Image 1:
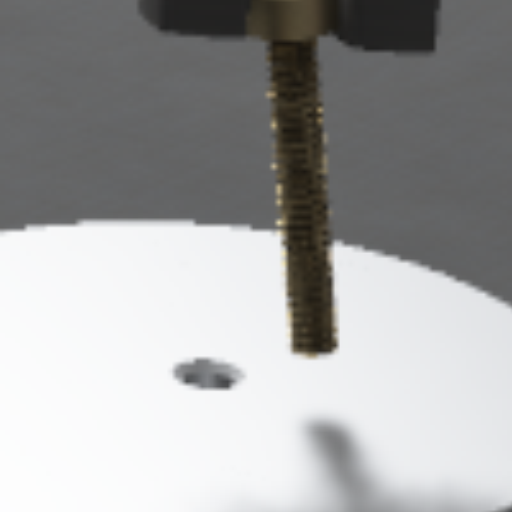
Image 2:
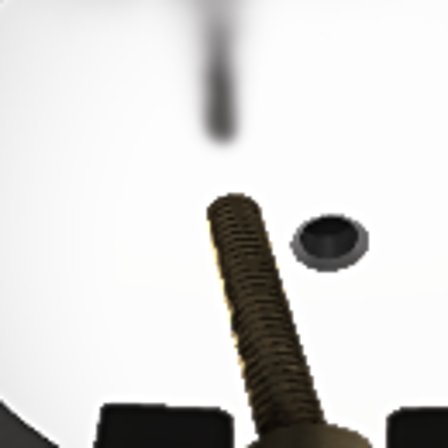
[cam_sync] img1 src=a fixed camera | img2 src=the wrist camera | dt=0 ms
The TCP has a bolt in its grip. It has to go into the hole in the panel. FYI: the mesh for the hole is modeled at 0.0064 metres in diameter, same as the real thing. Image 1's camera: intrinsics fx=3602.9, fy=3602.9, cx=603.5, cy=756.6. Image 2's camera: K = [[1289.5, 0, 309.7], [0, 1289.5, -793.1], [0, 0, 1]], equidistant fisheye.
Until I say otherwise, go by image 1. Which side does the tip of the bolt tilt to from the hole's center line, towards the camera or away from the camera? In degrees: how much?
Towards, 2 degrees
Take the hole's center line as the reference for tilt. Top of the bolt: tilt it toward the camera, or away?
Toward
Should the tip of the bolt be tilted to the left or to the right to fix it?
The tip should be tilted to the left.
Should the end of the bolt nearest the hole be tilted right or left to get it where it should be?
left
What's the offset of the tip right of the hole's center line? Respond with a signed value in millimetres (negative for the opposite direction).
12
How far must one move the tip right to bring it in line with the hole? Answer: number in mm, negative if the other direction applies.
-12
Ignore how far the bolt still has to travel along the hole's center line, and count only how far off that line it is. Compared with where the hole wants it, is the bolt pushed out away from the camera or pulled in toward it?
Pulled in
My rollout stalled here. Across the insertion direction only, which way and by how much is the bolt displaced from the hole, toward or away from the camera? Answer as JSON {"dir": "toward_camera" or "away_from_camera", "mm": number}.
{"dir": "toward_camera", "mm": 7}
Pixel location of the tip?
(314, 348)
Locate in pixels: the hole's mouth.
(208, 374)
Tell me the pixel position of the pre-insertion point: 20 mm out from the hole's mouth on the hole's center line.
(217, 216)
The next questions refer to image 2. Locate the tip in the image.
(232, 212)
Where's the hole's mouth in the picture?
(330, 243)
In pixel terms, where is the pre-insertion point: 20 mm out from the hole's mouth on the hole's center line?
(346, 348)
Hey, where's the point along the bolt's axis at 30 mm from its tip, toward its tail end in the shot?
(283, 401)
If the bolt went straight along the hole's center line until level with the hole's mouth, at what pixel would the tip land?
(231, 177)
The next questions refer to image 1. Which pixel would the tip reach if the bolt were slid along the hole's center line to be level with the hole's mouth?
(310, 407)
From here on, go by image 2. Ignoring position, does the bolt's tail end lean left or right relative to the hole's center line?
Right
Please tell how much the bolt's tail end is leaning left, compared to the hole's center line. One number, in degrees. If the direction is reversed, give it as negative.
-7
